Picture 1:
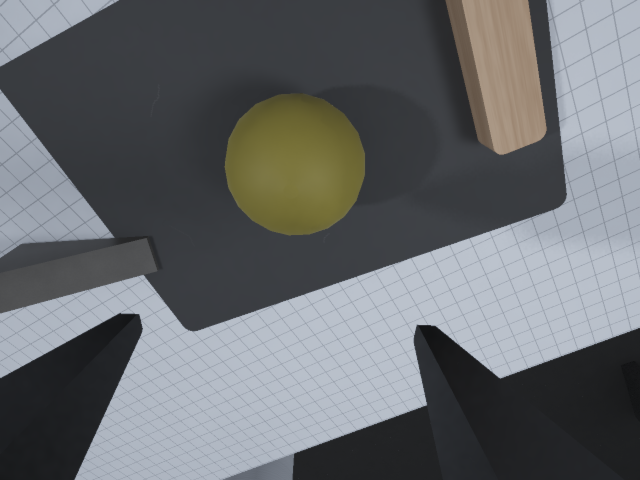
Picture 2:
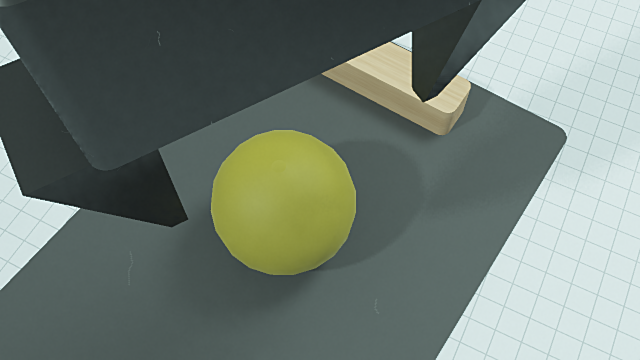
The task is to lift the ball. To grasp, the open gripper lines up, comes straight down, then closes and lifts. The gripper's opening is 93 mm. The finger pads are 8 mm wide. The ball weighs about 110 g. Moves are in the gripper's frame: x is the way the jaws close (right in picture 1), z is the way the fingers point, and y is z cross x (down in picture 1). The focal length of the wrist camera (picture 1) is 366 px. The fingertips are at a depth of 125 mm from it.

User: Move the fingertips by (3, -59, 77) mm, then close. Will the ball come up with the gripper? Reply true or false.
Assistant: false
